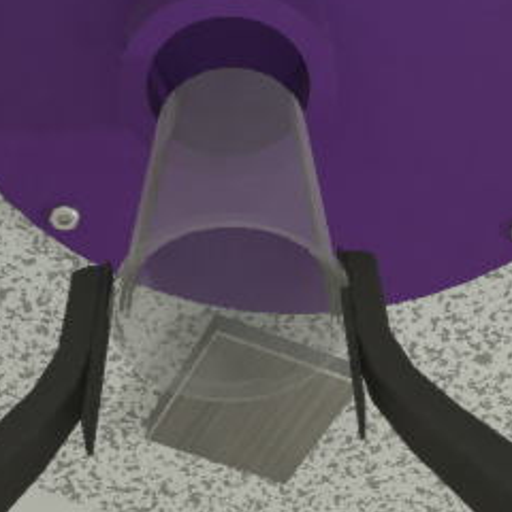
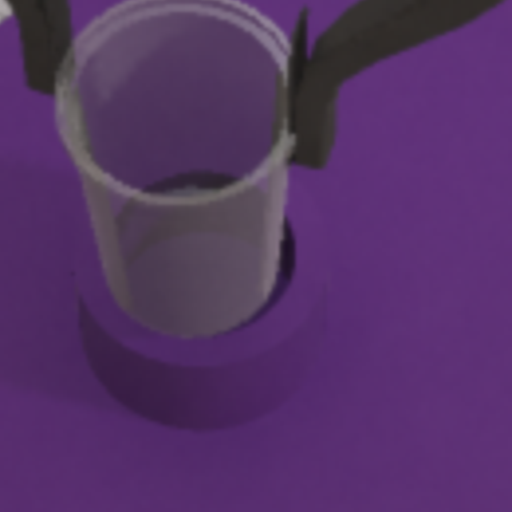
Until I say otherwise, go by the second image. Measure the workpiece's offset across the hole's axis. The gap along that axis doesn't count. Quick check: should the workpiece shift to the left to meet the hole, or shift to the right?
It should shift to the right.

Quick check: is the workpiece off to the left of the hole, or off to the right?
It's off to the left.

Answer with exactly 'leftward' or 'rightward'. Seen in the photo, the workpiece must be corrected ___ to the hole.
rightward

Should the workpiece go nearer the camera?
No
